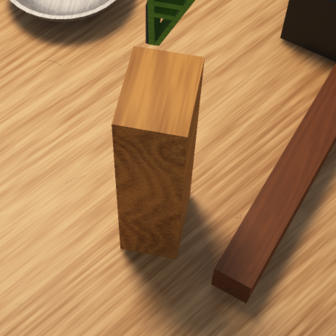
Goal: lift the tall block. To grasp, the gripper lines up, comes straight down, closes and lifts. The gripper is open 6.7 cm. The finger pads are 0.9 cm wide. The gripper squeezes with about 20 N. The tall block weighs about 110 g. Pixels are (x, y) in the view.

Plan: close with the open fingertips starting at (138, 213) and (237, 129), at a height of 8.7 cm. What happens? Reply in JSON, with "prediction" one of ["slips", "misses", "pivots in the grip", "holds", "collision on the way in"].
{"prediction": "slips"}
